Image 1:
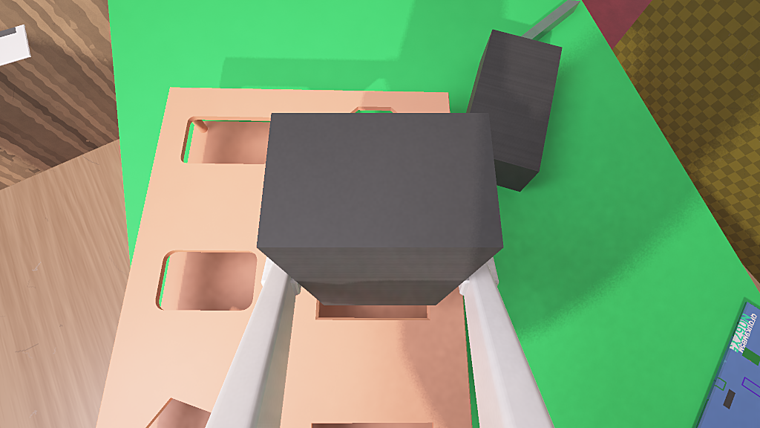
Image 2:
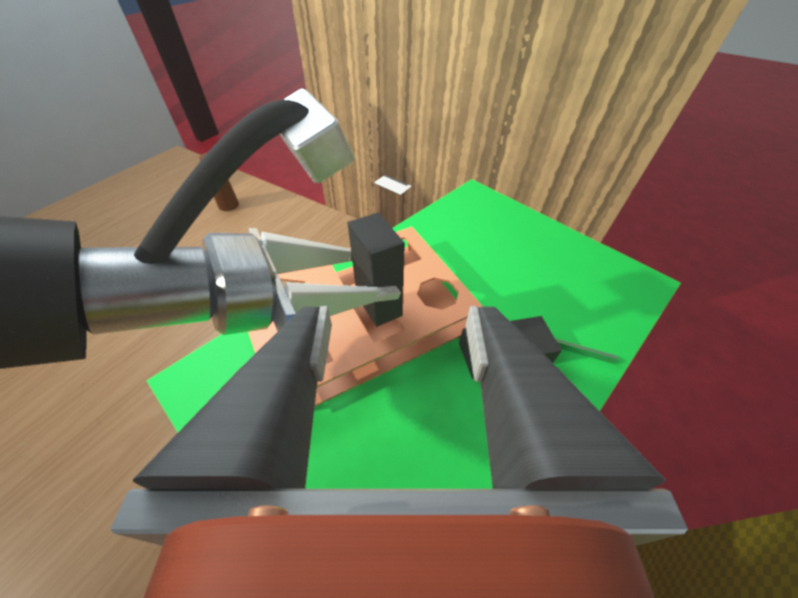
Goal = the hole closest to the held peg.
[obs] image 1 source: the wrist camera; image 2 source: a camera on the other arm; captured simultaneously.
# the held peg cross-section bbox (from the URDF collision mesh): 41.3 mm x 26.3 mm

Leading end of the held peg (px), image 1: (380, 270)
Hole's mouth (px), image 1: (373, 280)
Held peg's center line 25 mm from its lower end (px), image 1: (380, 254)
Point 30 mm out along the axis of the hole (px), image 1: (374, 265)
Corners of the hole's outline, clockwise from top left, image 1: (321, 245), (425, 245), (428, 317), (317, 317)
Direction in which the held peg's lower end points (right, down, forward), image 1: [0.00, 0.34, 0.94]
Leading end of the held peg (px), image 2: (379, 305)
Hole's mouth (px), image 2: (378, 317)
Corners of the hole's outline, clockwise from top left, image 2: (353, 307), (381, 295), (404, 329), (374, 342)
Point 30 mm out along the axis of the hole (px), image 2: (377, 297)
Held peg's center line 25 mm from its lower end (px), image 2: (378, 286)
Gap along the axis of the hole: 21.1 mm
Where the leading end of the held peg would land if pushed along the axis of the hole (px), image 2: (379, 319)
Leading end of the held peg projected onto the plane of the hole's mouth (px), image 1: (378, 279)
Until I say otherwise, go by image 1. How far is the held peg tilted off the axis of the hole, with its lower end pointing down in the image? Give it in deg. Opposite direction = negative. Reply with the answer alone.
0
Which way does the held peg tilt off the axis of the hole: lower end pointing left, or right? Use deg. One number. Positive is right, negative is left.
2
